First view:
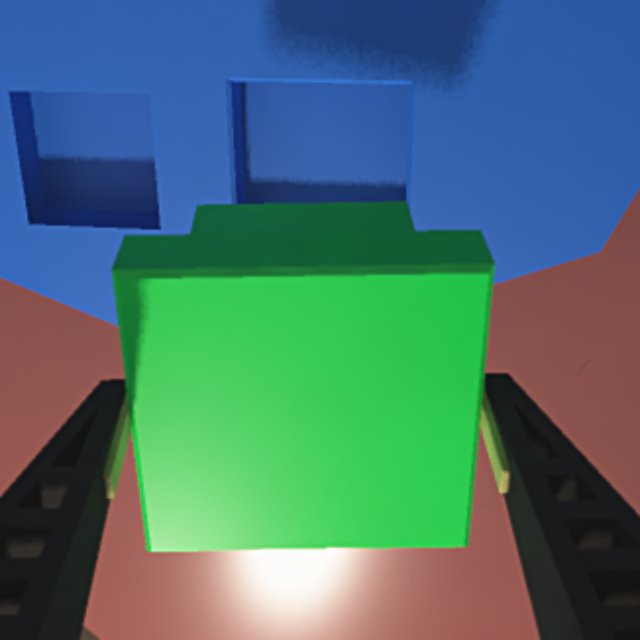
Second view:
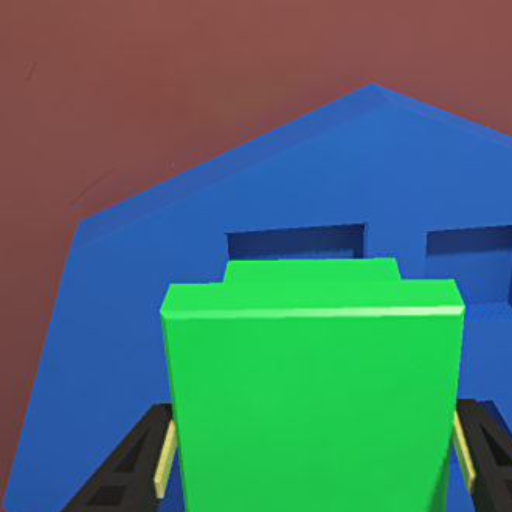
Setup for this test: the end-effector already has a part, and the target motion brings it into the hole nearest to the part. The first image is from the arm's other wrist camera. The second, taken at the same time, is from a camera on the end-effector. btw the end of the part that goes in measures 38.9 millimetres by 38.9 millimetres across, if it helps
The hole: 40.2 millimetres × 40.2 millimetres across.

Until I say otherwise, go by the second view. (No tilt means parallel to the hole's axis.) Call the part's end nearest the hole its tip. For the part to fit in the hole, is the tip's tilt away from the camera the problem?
Yes

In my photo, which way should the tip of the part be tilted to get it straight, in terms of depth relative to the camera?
Toward the camera

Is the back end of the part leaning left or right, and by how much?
Left, 7°

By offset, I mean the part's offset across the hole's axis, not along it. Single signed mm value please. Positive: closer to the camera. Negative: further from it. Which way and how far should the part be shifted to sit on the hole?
-11.2

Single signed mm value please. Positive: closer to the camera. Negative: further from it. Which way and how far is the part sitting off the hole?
11.2
